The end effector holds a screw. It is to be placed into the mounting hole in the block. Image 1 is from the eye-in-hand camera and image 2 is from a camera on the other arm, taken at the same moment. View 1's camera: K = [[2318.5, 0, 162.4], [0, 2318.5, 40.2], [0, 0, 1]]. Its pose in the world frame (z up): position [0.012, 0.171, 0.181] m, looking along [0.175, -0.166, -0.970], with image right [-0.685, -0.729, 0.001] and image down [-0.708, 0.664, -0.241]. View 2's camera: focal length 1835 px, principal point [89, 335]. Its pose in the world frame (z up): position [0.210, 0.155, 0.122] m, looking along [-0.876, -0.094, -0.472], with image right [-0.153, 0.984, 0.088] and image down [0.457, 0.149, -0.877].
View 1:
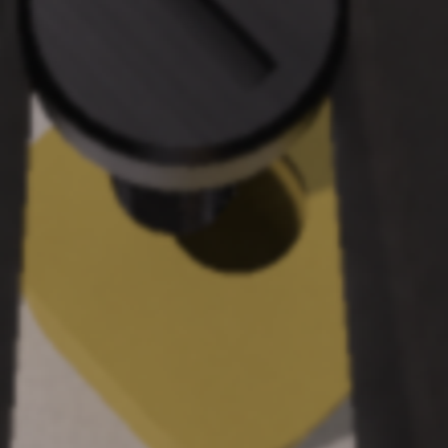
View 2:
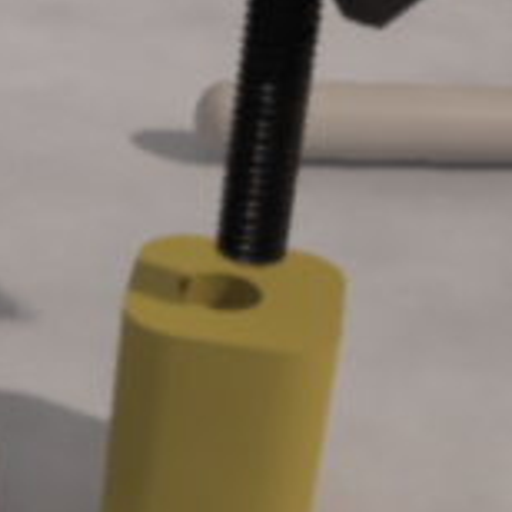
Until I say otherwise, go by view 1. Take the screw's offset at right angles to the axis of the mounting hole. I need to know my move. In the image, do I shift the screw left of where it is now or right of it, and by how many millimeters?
Right of it, 4.2 mm
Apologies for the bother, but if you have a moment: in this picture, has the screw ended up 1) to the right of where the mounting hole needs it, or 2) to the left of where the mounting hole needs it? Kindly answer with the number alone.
2
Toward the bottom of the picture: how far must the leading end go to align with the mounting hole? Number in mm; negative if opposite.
+0.6
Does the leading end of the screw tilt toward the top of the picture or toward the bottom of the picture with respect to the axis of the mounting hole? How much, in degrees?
0.0°
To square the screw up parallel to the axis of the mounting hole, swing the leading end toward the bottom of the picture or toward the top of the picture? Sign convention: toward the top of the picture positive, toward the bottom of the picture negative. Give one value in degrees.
0.0
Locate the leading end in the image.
[172, 175]
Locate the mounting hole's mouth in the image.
[236, 203]
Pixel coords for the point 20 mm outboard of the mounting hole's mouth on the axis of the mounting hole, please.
[247, 142]
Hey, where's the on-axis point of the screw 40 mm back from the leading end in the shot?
[182, 14]
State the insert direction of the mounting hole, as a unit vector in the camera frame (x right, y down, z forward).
[0.00, 0.24, 0.97]
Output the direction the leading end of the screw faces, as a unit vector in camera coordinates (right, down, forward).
[-0.01, 0.24, 0.97]
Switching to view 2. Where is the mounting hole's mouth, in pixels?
[220, 291]
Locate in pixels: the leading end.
[250, 252]
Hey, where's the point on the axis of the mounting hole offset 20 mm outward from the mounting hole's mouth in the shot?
[243, 122]
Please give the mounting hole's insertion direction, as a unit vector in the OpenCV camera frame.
[-0.09, 0.88, 0.47]
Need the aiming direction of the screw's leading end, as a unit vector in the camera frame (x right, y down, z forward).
[-0.08, 0.88, 0.47]
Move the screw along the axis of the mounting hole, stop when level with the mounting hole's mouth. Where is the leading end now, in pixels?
[242, 307]
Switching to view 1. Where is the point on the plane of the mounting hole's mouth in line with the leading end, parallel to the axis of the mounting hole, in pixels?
[171, 194]
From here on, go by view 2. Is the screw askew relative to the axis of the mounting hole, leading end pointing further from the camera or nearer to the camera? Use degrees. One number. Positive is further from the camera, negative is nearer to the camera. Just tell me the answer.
-0.3
